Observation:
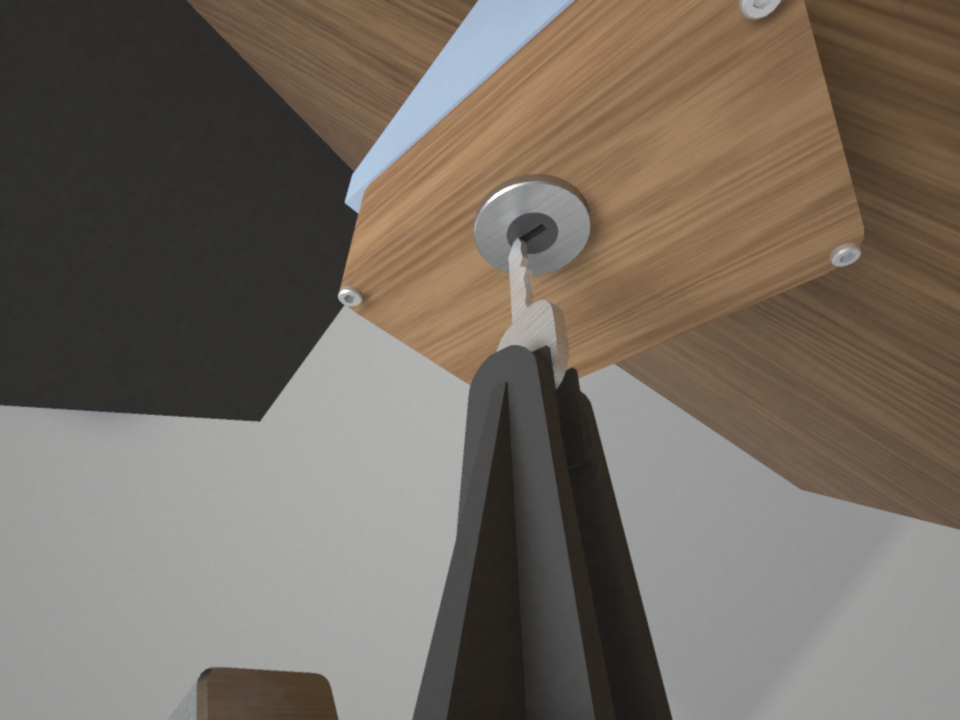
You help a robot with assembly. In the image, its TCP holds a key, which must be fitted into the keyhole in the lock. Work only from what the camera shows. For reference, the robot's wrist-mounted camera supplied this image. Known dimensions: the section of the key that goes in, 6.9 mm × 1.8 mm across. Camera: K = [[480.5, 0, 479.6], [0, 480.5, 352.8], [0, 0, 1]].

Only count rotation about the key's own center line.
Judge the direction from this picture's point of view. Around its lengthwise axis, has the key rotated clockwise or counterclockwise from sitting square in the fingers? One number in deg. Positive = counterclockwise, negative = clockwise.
19
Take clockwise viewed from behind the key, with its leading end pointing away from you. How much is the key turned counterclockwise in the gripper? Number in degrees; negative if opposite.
19
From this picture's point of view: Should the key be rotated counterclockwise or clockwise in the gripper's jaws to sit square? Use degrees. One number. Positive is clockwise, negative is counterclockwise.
19
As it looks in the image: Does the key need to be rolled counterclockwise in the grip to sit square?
No
